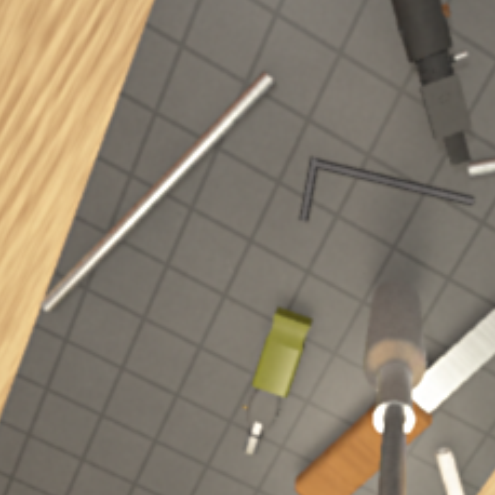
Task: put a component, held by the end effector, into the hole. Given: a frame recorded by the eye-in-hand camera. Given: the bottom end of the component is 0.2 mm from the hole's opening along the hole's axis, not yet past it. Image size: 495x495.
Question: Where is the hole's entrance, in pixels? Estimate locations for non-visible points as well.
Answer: (394, 419)
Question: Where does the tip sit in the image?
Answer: (394, 413)
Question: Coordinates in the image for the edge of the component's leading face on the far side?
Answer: (394, 424)
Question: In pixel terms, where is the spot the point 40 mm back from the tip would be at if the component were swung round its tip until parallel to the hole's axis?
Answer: (393, 484)
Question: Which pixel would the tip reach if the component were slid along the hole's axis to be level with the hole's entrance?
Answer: (394, 413)
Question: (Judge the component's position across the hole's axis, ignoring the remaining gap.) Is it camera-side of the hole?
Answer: Yes.
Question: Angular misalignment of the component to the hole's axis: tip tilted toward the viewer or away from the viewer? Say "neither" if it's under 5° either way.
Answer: neither
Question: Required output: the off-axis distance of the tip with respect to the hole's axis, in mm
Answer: 1.8 mm
